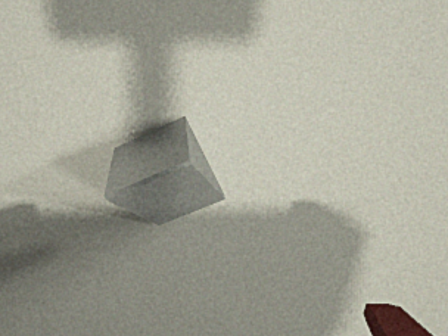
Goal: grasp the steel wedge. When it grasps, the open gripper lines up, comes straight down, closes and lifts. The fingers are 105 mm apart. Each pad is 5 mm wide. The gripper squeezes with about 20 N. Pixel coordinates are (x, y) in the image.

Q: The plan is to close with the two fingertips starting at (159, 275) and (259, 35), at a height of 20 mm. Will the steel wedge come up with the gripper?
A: No
